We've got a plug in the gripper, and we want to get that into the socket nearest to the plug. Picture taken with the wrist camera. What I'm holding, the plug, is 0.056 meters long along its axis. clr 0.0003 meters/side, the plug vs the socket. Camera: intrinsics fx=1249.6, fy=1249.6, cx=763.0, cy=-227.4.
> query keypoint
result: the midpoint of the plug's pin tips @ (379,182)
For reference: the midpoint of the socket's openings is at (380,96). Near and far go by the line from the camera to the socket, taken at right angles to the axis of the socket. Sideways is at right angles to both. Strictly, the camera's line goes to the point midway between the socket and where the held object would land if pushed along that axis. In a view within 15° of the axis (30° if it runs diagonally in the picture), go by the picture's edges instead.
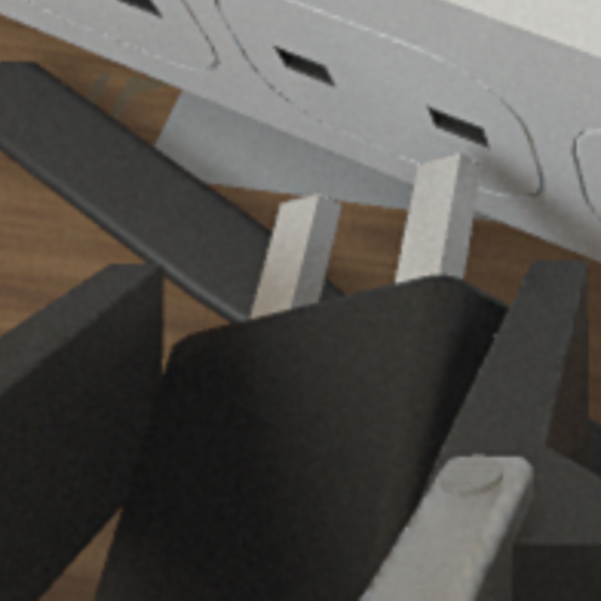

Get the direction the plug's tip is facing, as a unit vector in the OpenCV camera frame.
[-0.01, -0.72, 0.69]
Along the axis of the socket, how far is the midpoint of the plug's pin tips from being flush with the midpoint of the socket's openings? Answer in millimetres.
6.3 mm
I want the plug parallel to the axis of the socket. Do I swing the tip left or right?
right
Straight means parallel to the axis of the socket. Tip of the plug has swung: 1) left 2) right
1
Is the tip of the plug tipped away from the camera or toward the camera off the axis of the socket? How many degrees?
away, 11 degrees
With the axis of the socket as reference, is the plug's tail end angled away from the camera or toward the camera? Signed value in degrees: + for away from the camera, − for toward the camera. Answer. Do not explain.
-11
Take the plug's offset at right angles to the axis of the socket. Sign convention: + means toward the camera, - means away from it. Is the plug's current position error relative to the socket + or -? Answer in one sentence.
The error is -.
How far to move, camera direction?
8.0 mm toward the camera.
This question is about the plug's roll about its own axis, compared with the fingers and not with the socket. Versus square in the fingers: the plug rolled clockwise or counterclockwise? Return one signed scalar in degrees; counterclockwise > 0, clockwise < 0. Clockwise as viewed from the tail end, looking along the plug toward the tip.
28
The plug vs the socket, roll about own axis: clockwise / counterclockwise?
counterclockwise
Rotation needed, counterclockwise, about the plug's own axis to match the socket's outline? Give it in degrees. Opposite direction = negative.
-28
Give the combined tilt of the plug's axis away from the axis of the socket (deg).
22 degrees
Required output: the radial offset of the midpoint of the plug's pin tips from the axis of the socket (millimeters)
9.8 mm
